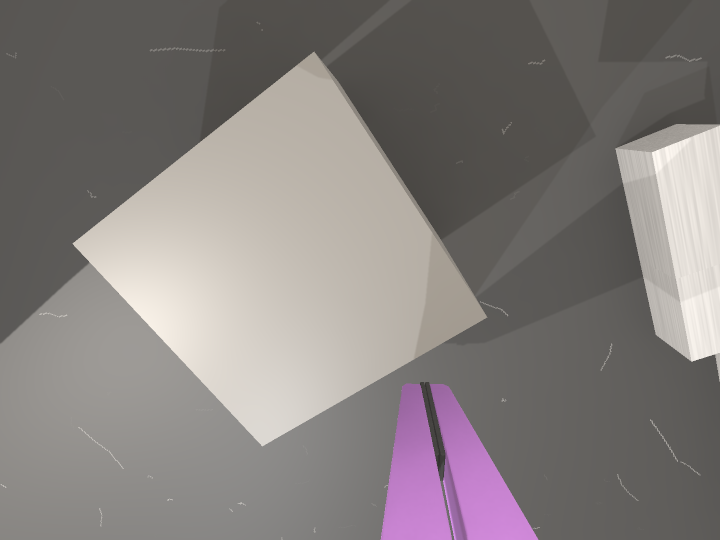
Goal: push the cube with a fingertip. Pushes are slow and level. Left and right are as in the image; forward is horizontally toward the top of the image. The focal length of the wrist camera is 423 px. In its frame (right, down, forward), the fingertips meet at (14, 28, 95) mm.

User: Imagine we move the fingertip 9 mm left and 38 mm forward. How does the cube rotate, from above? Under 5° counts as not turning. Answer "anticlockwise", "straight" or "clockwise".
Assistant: anticlockwise

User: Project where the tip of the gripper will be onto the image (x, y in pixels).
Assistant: (388, 225)

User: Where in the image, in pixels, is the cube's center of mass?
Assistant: (305, 241)

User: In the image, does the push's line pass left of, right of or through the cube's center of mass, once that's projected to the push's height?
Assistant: Right of it
